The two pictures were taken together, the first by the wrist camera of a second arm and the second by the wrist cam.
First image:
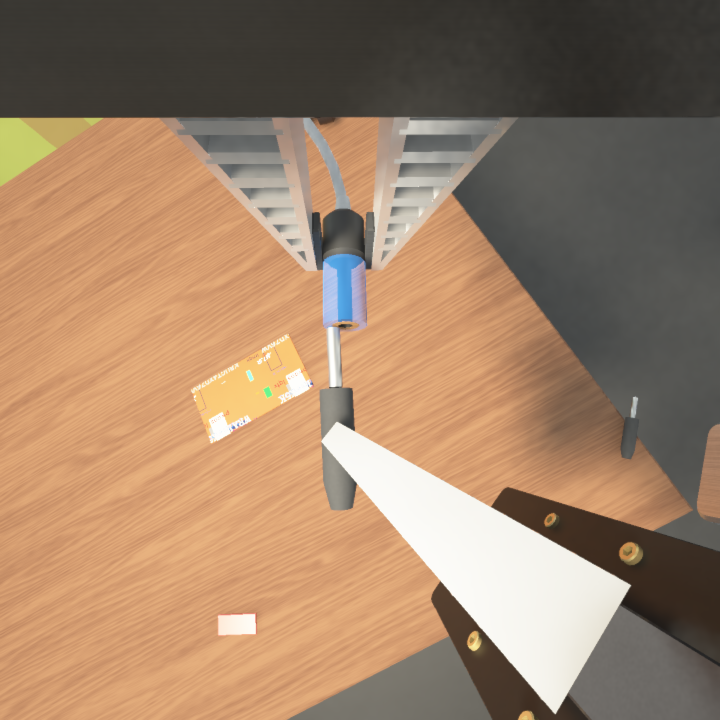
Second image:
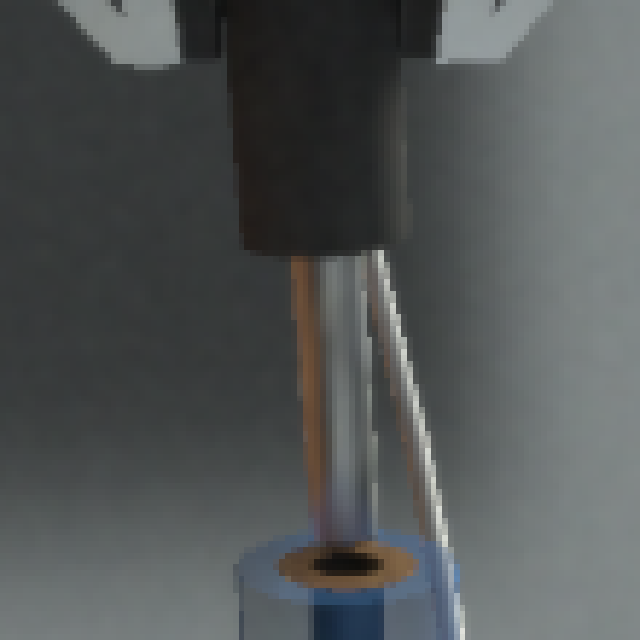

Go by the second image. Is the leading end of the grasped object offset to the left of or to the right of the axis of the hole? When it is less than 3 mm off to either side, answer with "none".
none

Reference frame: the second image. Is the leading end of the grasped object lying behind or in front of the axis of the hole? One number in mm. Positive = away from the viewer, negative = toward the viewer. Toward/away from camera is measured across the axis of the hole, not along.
4

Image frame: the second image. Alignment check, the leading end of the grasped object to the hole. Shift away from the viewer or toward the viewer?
toward

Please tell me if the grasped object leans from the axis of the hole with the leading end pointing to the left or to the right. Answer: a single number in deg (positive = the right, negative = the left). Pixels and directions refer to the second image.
3

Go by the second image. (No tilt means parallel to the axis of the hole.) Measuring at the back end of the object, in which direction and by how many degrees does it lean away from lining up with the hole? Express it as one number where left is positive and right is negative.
+3°

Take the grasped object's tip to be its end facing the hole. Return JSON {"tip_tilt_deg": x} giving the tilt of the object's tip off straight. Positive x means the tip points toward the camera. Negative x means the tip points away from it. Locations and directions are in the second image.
{"tip_tilt_deg": -2}

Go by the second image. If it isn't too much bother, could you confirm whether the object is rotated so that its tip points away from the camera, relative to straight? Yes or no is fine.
Yes
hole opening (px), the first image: (345, 325)
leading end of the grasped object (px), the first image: (332, 326)
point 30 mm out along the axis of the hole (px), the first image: (347, 431)
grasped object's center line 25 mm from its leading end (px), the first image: (337, 414)
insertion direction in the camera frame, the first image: [-0.03, -0.98, 0.18]
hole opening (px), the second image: (347, 565)
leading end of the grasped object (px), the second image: (345, 540)
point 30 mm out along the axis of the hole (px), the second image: (340, 23)
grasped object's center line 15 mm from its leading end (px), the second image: (329, 290)
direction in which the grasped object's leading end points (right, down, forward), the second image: [0.05, 0.92, 0.40]
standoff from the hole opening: 0 mm
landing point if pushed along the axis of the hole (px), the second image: (345, 544)
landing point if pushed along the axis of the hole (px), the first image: (332, 325)

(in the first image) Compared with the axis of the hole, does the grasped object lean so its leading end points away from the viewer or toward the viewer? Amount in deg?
3° toward

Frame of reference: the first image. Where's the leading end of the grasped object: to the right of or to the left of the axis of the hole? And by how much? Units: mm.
4 mm left

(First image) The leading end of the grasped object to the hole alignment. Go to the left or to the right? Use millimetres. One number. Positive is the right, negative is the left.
4
